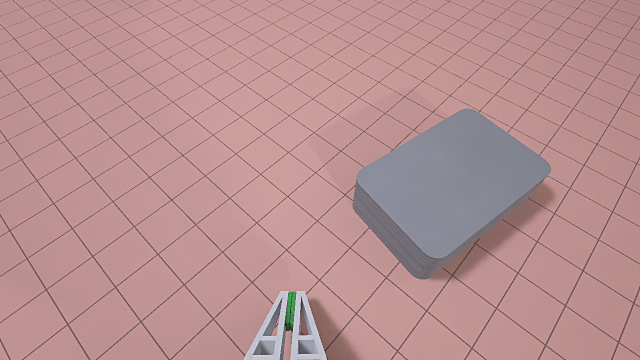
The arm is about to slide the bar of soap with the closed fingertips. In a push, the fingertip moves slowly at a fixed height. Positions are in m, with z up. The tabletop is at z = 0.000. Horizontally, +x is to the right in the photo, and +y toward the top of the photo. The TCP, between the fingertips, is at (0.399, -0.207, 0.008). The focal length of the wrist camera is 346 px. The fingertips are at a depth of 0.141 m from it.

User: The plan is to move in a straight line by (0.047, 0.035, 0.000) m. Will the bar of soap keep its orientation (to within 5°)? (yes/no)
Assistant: yes
